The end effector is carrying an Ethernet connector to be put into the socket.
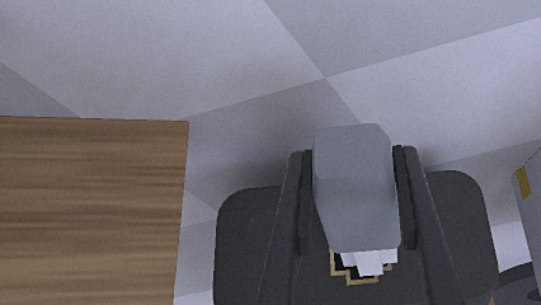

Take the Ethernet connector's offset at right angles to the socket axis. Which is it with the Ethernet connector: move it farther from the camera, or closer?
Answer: Move it farther from the camera, 1.2 mm.

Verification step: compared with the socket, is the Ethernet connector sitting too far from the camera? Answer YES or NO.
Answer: NO

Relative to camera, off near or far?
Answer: Near

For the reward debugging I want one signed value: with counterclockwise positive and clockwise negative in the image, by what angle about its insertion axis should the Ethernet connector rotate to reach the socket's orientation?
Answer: 2.5°

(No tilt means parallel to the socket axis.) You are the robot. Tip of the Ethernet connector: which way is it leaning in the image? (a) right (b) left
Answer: a

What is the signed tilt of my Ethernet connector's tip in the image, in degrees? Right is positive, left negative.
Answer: 4.5°

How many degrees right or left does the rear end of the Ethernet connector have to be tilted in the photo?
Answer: 4.5° right.

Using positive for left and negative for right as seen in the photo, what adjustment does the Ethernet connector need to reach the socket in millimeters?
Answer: +2.3 mm
